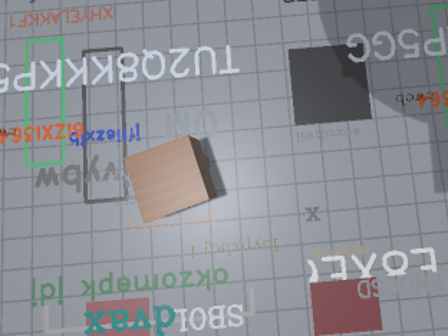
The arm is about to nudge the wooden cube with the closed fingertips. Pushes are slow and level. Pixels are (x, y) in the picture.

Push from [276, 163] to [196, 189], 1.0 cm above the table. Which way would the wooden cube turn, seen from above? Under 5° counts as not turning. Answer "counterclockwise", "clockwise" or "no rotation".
clockwise
